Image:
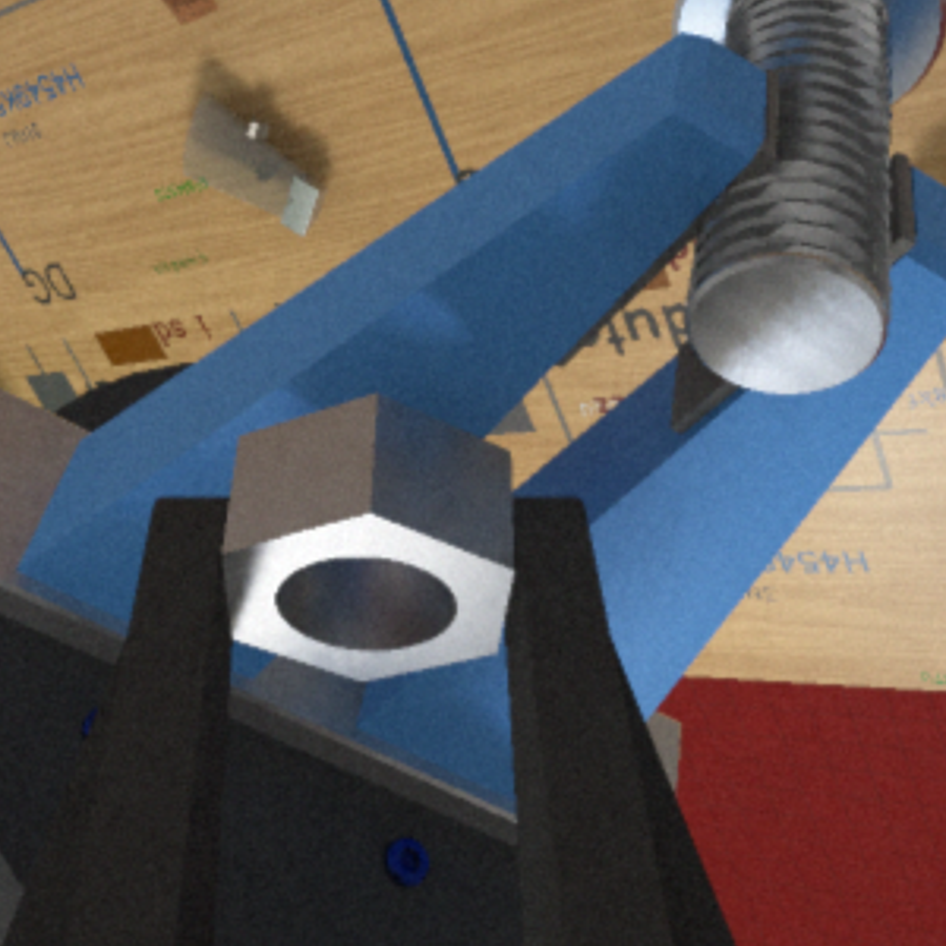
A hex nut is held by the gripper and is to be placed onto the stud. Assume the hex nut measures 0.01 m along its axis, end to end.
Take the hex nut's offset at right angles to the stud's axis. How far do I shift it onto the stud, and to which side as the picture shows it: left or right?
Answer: 24.1 mm to the right

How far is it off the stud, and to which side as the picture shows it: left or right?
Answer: 24.1 mm to the left

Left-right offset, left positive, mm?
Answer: 24.1 mm

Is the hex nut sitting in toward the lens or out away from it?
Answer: out

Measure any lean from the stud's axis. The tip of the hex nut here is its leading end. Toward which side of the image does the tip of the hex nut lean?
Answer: Left
